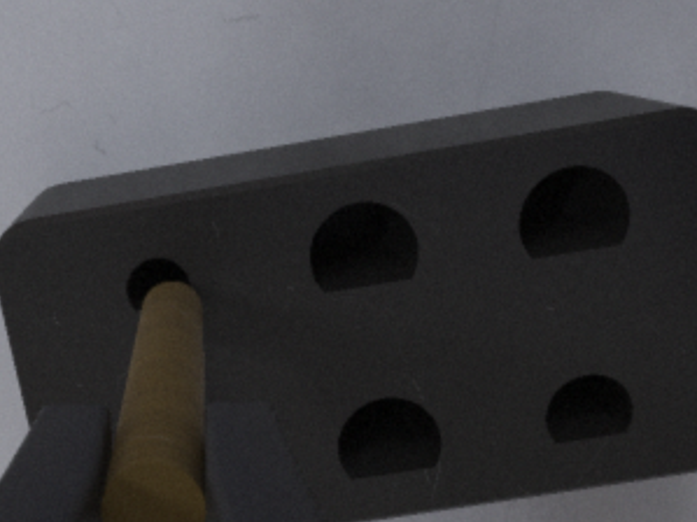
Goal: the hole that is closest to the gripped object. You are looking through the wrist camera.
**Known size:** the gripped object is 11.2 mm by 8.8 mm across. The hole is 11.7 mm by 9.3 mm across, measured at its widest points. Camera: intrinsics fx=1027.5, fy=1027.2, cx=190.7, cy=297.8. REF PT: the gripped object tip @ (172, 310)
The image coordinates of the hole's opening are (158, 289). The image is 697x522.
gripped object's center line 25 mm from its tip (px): (168, 351)
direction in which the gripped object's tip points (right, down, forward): [0.01, -0.25, 0.97]
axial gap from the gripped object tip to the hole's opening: 1.6 mm
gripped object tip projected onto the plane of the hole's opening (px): (172, 308)
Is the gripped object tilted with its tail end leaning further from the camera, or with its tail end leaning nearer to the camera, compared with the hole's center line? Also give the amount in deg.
1 degree nearer
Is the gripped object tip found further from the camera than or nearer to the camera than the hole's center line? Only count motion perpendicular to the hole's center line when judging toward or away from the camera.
further
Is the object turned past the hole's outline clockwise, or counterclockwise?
clockwise
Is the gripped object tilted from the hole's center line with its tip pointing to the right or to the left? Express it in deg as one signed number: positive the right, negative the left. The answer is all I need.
0
